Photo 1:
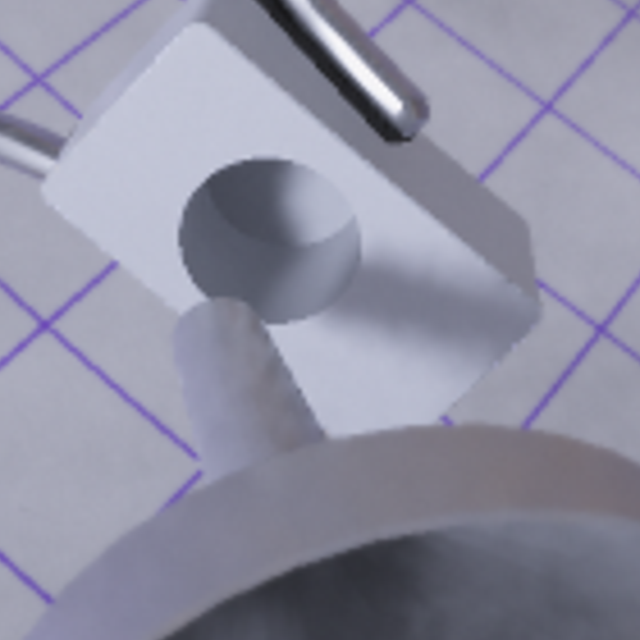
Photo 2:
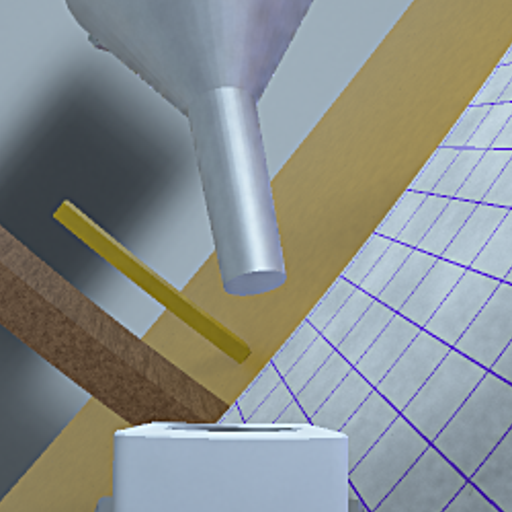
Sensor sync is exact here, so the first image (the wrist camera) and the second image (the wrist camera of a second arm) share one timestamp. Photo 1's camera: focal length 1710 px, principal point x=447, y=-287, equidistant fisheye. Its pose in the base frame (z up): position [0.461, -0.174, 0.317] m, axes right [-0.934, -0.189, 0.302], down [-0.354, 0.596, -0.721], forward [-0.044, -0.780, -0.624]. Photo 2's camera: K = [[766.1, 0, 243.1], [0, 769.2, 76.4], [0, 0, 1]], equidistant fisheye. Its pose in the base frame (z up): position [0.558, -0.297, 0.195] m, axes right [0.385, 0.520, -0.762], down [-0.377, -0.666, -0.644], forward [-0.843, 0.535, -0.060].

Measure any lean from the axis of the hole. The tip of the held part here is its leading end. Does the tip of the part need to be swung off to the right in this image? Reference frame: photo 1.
Yes.
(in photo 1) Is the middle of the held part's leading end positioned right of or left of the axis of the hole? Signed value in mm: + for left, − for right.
2.7
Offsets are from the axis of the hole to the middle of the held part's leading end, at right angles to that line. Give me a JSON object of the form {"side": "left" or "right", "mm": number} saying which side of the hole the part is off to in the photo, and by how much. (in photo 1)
{"side": "left", "mm": 2.7}
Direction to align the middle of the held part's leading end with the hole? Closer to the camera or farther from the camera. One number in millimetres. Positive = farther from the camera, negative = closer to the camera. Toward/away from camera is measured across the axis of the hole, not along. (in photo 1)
-2.1
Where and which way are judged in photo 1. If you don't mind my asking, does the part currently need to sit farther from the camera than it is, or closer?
closer
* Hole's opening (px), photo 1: x=269, y=242
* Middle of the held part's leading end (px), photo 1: x=219, y=340
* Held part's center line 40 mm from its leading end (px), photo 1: x=309, y=565
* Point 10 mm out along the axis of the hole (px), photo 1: x=261, y=279
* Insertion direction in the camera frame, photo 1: [-0.01, -0.09, 1.00]
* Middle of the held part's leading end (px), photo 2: x=255, y=283
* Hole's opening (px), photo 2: x=232, y=429
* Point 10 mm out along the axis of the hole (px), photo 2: x=233, y=362
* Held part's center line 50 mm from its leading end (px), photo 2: x=207, y=30
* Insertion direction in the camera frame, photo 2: [-0.01, 0.91, -0.41]
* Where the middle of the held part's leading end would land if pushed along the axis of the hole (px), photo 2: x=254, y=429
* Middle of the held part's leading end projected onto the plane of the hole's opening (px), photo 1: x=241, y=253
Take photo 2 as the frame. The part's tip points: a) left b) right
b
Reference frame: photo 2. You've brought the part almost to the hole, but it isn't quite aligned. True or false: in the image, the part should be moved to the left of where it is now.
True
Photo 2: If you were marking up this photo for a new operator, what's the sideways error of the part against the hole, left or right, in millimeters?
Right, 3.2 mm
